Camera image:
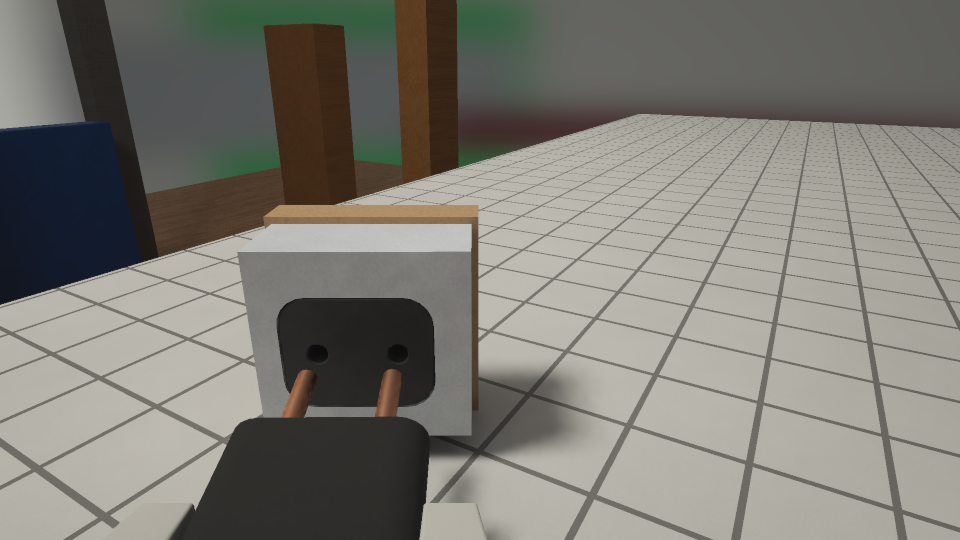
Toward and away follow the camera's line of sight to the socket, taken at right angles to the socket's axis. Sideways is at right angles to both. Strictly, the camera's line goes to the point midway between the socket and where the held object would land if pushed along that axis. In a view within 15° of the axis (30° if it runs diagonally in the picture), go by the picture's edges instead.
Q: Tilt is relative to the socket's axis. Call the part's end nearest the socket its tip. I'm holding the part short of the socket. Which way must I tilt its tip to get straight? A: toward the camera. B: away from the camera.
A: B
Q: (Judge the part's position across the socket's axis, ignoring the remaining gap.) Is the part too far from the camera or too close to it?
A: Too far from the camera, by 0.9 mm.
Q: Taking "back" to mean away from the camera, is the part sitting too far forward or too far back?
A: too far back
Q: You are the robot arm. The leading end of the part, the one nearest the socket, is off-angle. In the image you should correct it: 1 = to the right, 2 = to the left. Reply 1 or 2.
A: 1
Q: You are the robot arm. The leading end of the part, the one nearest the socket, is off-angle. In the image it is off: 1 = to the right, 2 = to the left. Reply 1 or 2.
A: 2
